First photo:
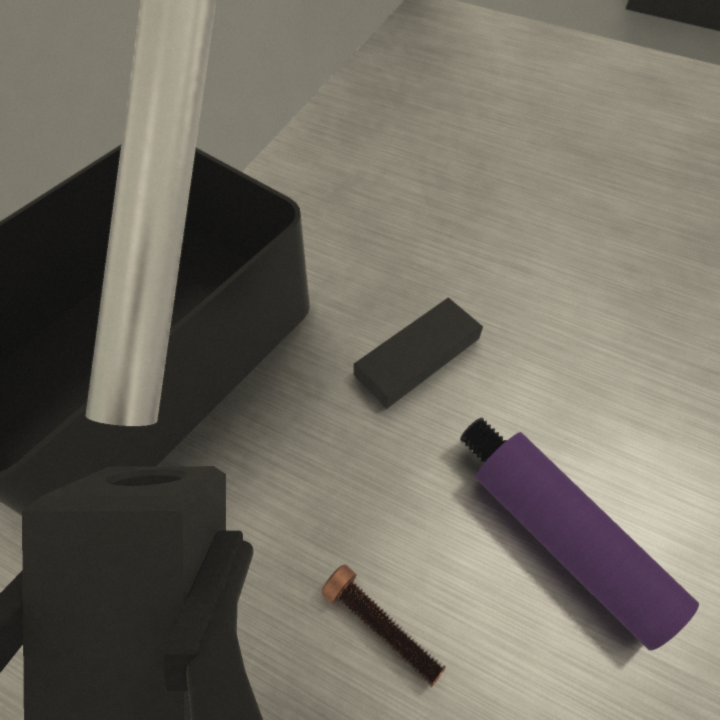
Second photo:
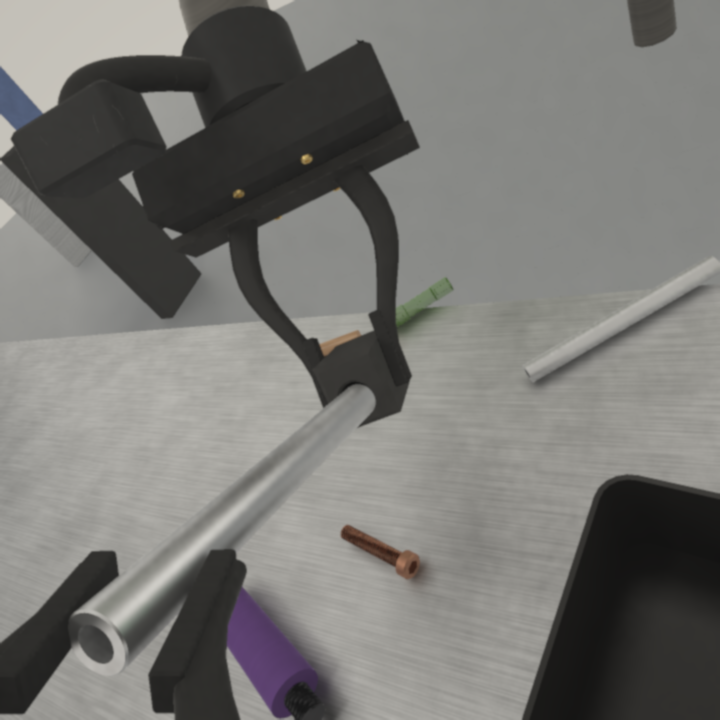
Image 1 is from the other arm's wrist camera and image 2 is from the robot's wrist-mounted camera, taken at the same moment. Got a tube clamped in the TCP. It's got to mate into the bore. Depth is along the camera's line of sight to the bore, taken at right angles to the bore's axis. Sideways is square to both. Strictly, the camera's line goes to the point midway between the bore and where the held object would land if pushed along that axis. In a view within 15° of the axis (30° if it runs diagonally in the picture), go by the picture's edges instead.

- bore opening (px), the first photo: (147, 476)
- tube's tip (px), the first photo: (122, 418)
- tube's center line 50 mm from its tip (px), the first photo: (156, 170)
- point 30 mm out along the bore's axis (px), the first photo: (146, 330)
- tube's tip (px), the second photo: (359, 400)
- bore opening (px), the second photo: (355, 397)
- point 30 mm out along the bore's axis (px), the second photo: (341, 421)
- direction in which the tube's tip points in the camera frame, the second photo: [0.33, -0.24, 0.91]
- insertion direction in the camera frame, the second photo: [0.16, -0.23, 0.96]
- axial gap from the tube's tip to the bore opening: 12.2 mm
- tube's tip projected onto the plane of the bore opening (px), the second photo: (364, 391)
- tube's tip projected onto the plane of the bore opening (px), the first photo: (122, 478)
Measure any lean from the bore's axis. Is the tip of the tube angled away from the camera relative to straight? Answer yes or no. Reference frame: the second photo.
no
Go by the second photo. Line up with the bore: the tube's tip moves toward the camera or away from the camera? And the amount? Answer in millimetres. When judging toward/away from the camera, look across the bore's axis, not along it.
away, 4.3 mm
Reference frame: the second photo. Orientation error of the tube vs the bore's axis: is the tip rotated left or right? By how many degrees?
right, 8°
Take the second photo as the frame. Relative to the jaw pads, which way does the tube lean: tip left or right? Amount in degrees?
right, 18°
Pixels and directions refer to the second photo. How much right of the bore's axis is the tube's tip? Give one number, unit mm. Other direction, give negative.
2.0
